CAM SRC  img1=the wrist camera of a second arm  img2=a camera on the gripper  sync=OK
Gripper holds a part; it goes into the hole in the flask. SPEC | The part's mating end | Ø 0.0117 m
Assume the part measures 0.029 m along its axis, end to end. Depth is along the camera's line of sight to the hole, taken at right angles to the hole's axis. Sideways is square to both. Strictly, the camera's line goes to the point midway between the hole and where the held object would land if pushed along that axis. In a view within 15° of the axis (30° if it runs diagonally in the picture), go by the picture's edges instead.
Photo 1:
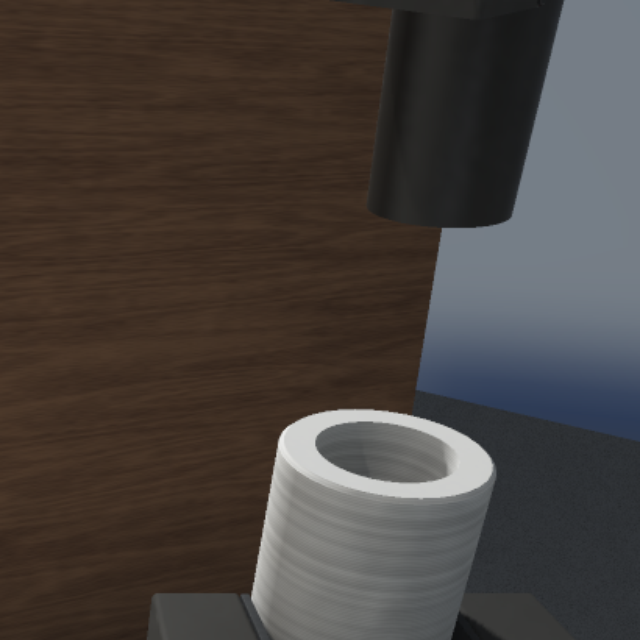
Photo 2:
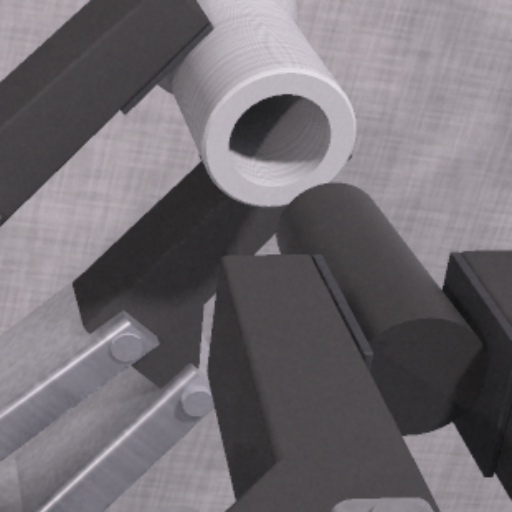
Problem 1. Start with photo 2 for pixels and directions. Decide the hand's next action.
It's lined up and straight, so push it straight in.
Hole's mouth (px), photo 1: (386, 450)
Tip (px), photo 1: (438, 209)
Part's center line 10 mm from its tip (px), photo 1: (462, 78)
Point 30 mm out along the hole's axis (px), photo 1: (464, 102)
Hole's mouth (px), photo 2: (279, 141)
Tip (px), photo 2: (327, 229)
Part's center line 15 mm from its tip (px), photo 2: (370, 300)
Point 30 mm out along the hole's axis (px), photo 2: (352, 270)
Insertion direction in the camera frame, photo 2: [-0.02, -0.50, 0.86]
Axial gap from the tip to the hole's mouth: 22 mm
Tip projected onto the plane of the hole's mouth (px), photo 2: (277, 140)
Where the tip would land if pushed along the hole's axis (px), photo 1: (383, 451)
